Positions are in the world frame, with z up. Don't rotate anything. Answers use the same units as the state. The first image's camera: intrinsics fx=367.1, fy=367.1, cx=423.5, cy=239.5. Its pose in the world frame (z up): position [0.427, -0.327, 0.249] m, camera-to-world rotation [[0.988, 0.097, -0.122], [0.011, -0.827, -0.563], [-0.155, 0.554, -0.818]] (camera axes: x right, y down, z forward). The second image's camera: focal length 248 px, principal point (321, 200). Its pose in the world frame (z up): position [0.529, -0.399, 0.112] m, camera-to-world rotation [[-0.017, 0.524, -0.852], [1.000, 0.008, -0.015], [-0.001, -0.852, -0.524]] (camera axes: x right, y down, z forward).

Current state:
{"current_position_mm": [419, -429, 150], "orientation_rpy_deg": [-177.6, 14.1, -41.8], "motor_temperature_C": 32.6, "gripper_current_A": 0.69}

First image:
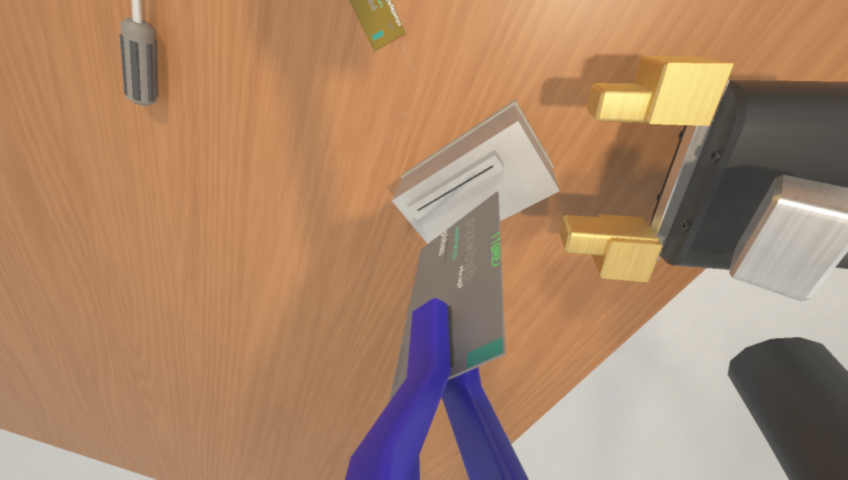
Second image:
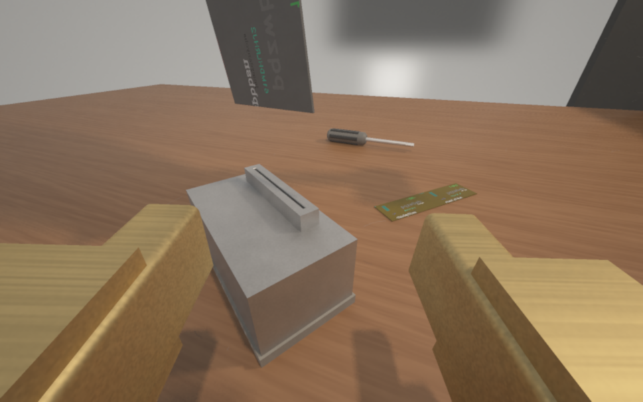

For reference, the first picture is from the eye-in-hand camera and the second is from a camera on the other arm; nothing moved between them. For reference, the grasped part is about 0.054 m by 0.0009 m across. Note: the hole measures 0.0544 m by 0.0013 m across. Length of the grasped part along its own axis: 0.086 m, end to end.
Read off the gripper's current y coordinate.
-429 mm

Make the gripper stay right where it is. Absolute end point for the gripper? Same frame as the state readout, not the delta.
[419, -429, 150]

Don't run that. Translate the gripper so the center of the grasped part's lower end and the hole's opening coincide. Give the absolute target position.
[414, -431, 110]
